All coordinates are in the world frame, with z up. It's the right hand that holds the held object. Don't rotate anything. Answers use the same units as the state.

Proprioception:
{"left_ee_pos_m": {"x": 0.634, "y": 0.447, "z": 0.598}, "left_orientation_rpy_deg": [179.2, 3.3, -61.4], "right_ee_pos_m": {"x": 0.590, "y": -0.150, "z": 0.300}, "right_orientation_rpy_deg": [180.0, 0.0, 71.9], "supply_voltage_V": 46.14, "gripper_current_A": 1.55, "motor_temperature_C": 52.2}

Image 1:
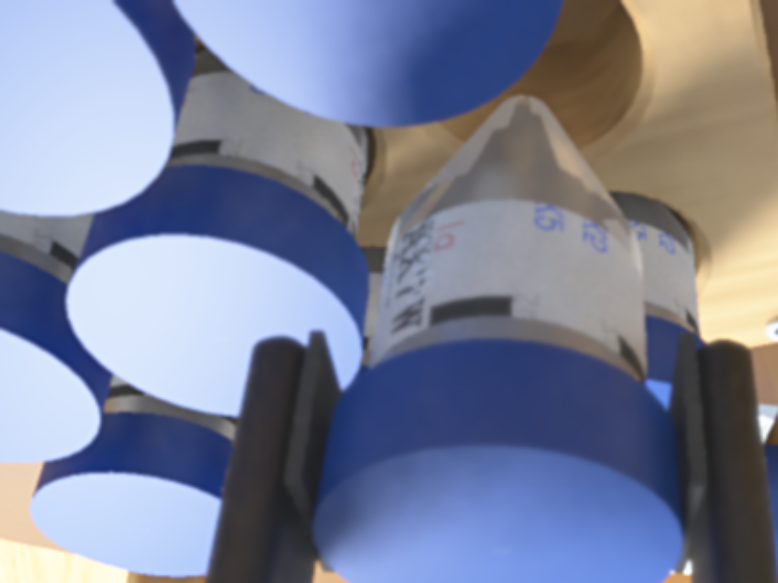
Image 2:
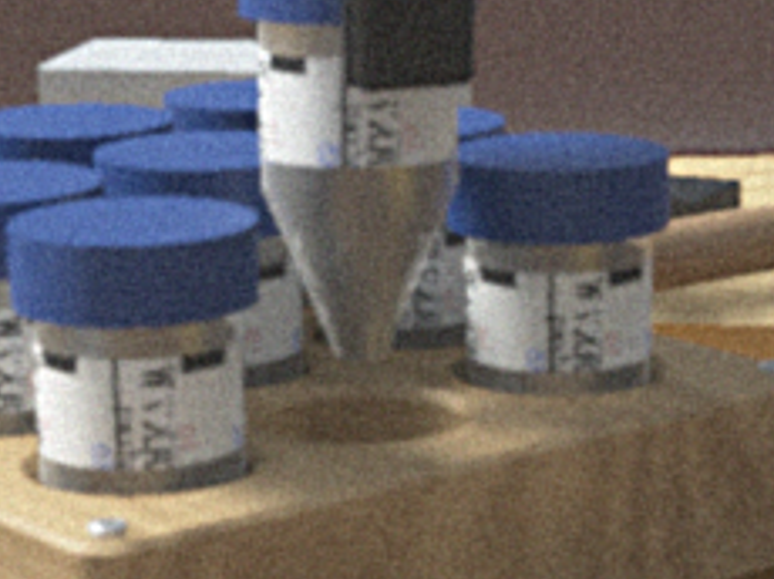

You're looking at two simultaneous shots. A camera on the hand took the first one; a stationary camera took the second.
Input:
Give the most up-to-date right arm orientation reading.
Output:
[180.0, 0.0, 71.9]
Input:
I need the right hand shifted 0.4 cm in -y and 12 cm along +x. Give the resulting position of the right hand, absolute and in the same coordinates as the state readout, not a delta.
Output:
{"x": 0.710, "y": -0.154, "z": 0.300}
